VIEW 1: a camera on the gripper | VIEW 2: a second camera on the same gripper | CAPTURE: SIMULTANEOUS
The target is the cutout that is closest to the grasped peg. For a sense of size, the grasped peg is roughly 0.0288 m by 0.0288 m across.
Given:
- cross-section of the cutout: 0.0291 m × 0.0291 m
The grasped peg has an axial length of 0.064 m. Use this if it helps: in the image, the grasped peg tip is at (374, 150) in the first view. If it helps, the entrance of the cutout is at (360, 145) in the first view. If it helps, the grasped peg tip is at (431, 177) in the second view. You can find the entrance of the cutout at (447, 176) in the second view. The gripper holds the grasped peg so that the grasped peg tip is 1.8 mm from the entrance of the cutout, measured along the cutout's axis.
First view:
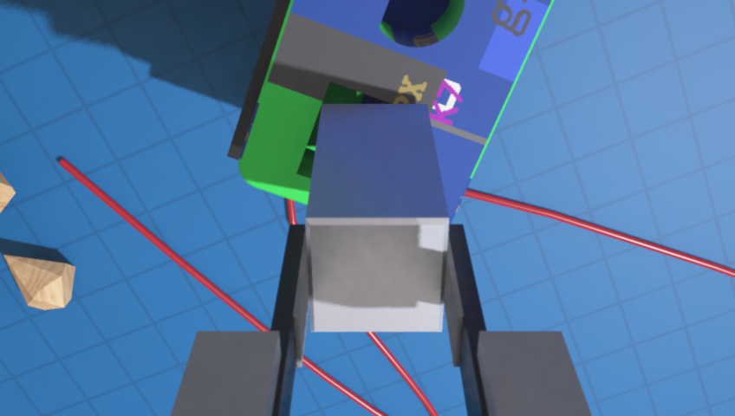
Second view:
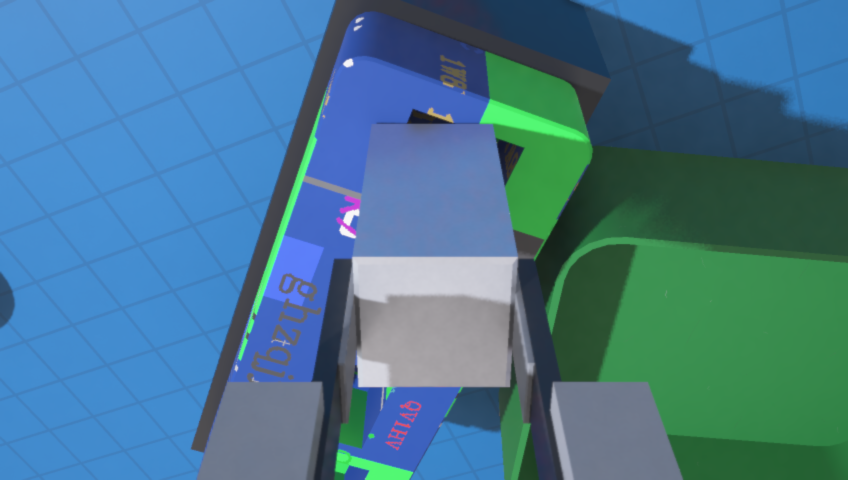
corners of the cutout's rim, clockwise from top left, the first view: (329, 81), (427, 116), (389, 205), (296, 173)
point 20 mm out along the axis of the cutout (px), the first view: (361, 170)
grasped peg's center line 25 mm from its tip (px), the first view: (375, 191)
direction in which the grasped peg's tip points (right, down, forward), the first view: [0.00, -0.49, 0.87]
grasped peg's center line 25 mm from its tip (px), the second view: (432, 225)
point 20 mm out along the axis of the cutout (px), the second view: (447, 221)
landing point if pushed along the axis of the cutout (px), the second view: (431, 173)
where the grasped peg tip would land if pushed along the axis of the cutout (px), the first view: (374, 148)
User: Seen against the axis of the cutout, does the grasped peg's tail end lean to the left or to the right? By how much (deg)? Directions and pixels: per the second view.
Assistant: 1° right
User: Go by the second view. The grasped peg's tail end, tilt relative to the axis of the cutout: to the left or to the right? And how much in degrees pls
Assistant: 1° right
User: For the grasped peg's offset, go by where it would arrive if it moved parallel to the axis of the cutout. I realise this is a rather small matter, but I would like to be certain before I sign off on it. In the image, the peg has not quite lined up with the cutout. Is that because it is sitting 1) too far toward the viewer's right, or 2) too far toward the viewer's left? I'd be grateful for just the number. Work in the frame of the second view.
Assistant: 2
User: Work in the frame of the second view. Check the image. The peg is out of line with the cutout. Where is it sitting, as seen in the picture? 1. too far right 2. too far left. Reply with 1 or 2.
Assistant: 2
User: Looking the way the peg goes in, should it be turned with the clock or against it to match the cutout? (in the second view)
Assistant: With it
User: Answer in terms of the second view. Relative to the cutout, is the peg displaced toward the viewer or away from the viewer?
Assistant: Toward the viewer
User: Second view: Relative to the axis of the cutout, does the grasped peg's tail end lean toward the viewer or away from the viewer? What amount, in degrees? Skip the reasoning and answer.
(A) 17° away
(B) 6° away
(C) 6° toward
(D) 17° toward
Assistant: C
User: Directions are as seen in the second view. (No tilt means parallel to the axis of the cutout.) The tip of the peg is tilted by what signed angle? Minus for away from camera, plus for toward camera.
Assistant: -6°
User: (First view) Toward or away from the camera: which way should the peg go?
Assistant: Toward the camera
